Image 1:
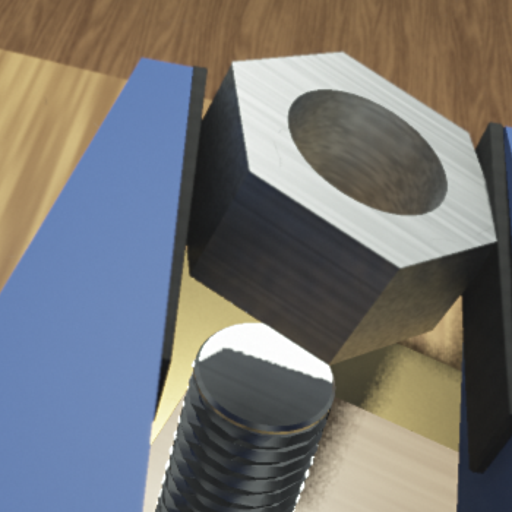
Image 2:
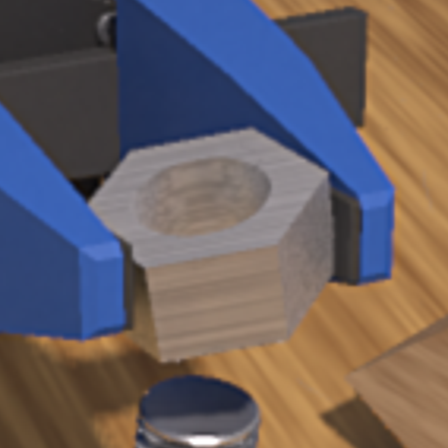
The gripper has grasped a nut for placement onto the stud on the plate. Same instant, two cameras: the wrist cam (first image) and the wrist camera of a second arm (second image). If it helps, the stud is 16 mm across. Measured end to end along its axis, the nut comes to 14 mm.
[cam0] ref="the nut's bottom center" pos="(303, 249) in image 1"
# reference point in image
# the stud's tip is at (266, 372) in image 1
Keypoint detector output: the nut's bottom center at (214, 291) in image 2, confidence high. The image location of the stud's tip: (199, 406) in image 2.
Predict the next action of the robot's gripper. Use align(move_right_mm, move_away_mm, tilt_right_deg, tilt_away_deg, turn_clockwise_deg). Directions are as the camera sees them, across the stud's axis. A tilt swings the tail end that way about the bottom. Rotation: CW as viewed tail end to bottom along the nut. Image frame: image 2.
align(-0.3, 0.7, 12, 5, 0)
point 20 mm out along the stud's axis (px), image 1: (309, 232)
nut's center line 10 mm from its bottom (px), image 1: (350, 178)
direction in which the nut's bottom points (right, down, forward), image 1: [-0.42, 0.67, 0.62]
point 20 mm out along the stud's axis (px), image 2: (213, 267)
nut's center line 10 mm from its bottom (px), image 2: (204, 222)
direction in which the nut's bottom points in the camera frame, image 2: [0.23, 0.73, 0.65]
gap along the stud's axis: 17 mm
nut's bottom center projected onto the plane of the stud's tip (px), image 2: (201, 409)
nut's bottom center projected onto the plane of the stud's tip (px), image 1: (266, 367)
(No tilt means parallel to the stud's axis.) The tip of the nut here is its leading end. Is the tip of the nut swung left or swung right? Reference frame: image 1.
It's swung left.
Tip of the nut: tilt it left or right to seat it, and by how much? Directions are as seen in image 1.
Right by 13°
